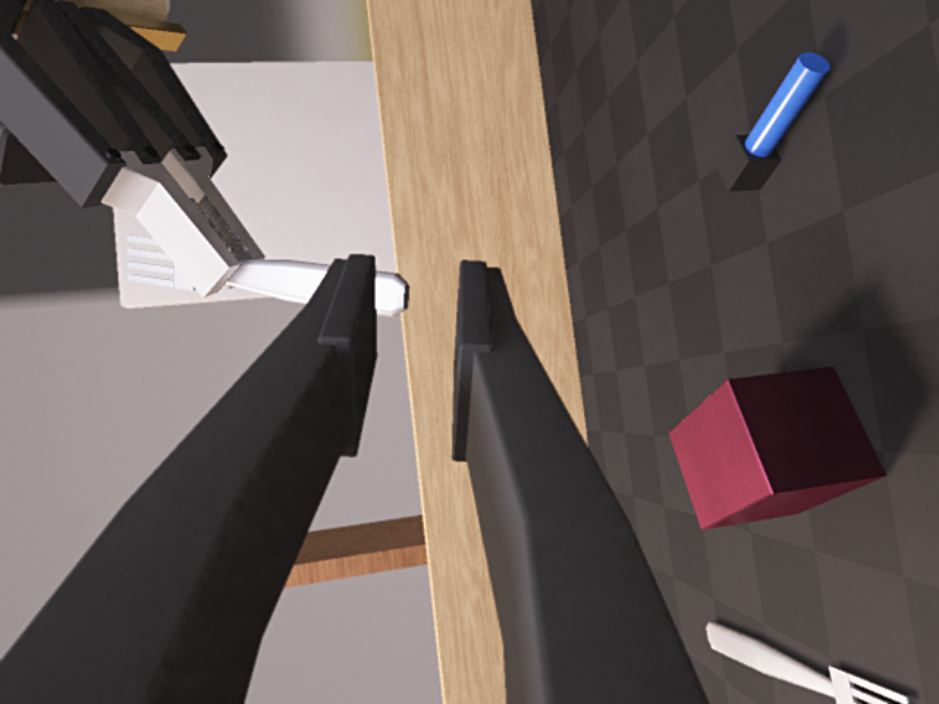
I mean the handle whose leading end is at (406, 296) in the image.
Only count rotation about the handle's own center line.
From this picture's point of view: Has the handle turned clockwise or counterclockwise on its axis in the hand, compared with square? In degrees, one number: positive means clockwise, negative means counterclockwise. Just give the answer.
11

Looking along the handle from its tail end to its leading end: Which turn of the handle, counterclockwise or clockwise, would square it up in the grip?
Clockwise

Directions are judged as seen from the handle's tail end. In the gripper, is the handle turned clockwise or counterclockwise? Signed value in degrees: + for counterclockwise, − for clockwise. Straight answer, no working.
11

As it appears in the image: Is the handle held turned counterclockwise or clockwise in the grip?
Clockwise
